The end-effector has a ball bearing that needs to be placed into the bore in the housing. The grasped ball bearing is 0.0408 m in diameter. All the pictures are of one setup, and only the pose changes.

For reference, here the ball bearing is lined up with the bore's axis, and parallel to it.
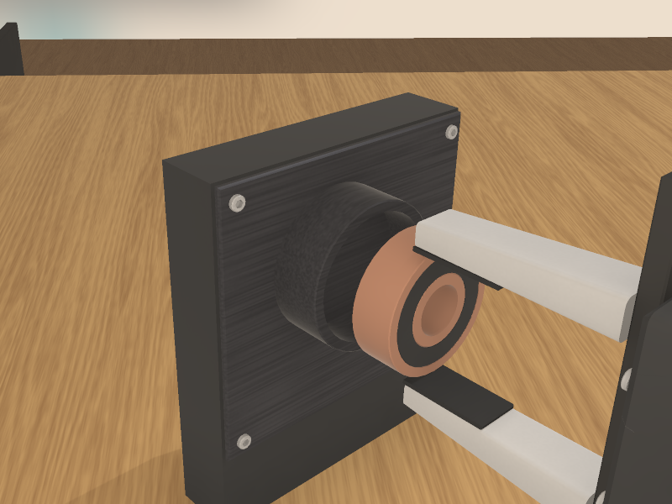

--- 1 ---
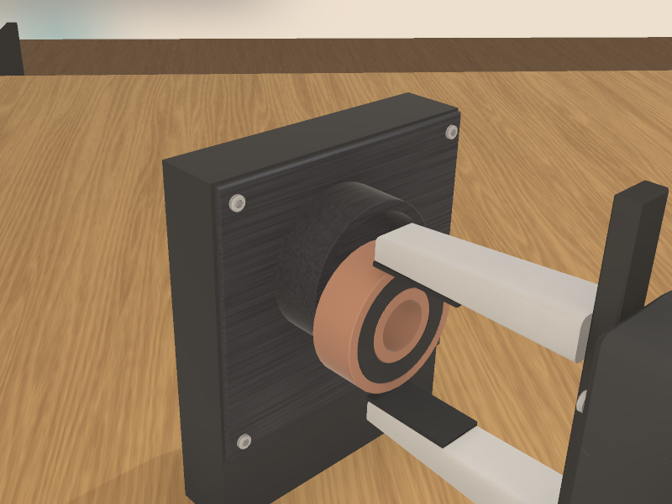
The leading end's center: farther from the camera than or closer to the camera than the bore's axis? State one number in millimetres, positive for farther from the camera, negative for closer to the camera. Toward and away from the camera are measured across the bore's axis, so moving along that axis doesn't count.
-8.0
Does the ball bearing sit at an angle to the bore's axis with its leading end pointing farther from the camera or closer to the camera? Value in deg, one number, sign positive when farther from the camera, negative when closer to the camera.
0
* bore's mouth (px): [375, 277]
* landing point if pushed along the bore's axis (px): [346, 295]
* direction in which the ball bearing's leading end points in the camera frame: [-0.69, -0.35, 0.64]
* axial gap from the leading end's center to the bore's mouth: 8.0 mm

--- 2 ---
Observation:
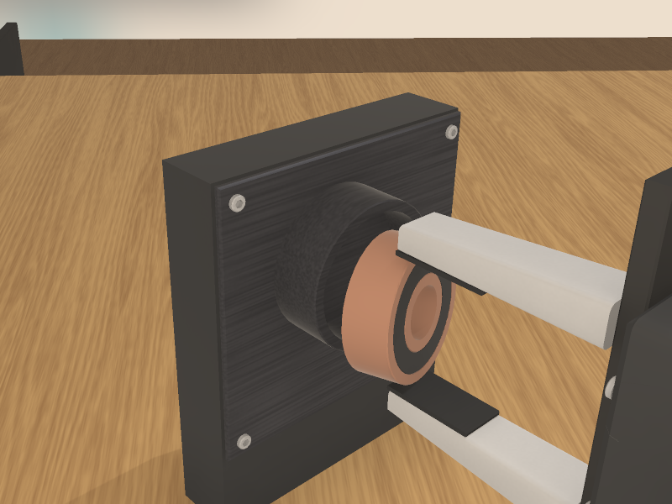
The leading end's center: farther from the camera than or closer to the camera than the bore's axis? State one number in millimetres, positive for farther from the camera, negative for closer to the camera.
-7.4
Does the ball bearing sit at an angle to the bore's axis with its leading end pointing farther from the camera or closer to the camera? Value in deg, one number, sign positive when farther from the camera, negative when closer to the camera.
-9
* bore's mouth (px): [375, 277]
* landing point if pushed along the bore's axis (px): [352, 286]
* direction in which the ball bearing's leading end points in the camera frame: [-0.84, -0.20, 0.50]
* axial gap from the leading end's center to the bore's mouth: 11.0 mm

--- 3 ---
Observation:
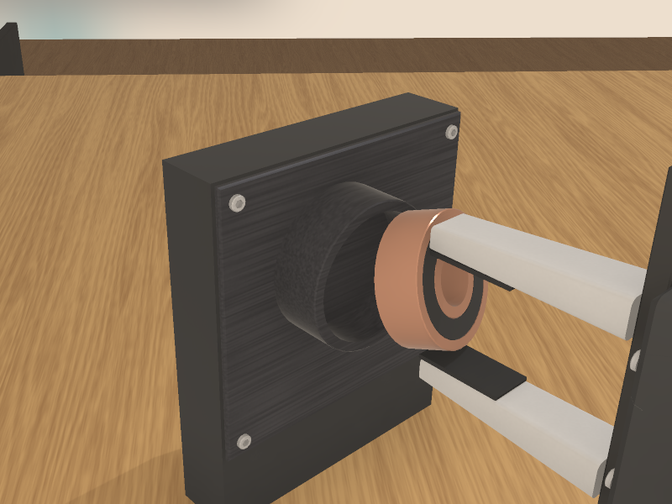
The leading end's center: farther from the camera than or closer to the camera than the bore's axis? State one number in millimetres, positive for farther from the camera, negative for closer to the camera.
7.0
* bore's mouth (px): [375, 277]
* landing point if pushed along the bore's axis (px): [394, 269]
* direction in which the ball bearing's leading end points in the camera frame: [-0.79, 0.02, 0.61]
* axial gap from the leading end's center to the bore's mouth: 7.9 mm

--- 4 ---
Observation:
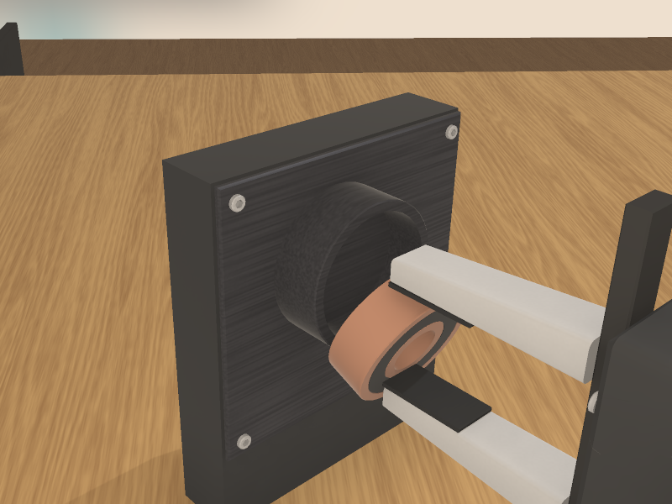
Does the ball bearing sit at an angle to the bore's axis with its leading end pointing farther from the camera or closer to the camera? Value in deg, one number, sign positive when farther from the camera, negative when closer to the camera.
-14
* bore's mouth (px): [375, 277]
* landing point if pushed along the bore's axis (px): [363, 306]
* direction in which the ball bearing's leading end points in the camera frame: [-0.63, -0.65, 0.42]
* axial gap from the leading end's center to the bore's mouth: 8.0 mm

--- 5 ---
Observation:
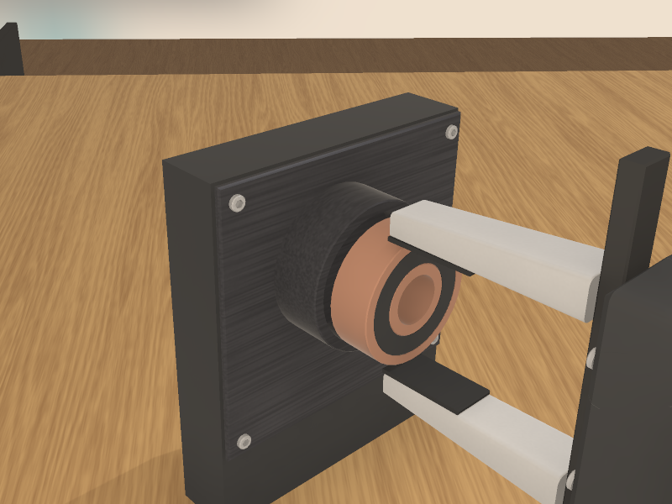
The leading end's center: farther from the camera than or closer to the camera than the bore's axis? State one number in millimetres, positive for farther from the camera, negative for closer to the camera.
0.0
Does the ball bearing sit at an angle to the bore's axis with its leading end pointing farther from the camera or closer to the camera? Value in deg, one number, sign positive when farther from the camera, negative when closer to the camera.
0
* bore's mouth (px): [375, 277]
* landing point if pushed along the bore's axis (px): [374, 278]
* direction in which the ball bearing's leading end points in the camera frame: [-0.69, -0.35, 0.64]
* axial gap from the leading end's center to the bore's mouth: 2.8 mm

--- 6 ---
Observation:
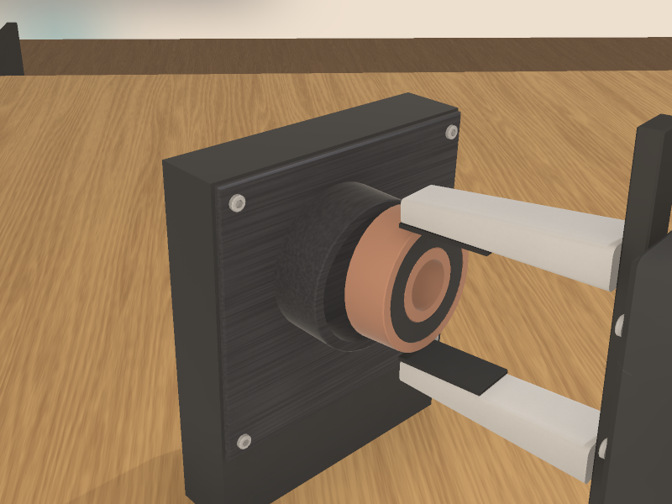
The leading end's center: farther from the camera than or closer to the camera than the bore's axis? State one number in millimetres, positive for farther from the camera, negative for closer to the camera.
1.1
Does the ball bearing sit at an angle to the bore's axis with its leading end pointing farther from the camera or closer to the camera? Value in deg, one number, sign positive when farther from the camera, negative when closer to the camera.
-2
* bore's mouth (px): [375, 277]
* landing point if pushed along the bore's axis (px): [382, 267]
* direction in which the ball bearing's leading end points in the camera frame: [-0.75, -0.27, 0.61]
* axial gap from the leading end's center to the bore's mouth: 3.2 mm

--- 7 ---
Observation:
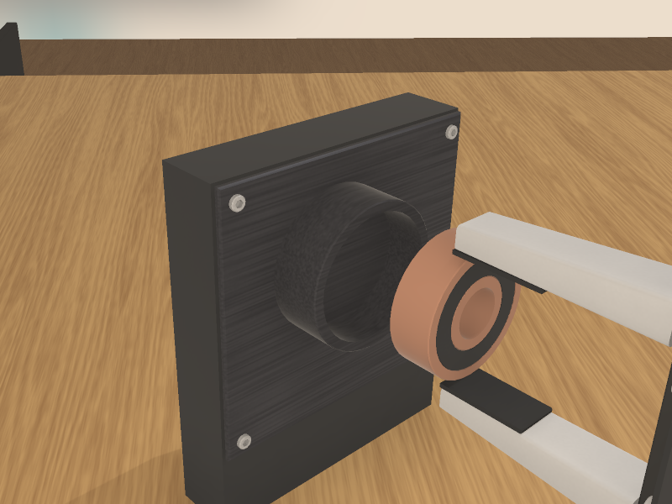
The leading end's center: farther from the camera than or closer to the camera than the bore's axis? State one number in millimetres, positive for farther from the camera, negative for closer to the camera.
5.1
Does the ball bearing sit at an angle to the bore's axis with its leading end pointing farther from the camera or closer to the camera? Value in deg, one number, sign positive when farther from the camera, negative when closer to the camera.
0
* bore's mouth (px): [375, 277]
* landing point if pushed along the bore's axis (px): [389, 270]
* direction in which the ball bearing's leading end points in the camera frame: [-0.69, -0.35, 0.64]
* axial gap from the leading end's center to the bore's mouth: 19.3 mm
